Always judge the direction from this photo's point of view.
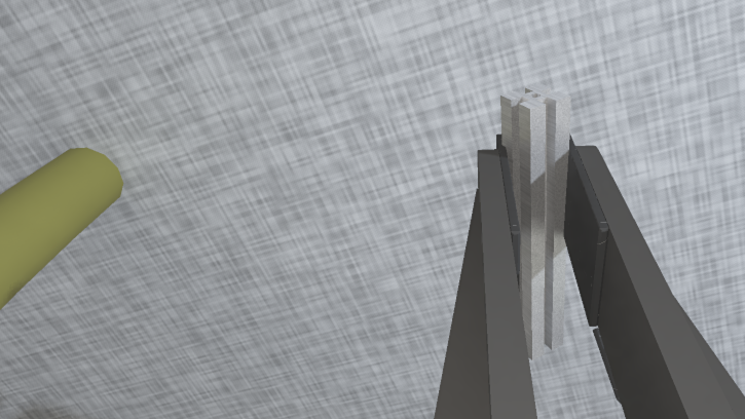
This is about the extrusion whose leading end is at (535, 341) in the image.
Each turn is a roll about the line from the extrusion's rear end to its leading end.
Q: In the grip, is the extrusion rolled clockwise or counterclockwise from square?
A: Counterclockwise

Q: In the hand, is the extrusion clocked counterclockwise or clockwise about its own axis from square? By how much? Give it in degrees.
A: Counterclockwise, 31.2°
